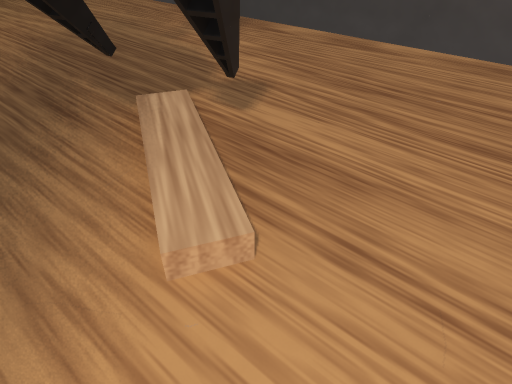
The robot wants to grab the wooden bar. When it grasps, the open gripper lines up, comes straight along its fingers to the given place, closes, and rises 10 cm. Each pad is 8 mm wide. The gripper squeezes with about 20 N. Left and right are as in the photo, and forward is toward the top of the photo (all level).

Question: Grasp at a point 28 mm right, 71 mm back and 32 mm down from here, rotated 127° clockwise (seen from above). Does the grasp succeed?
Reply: Yes
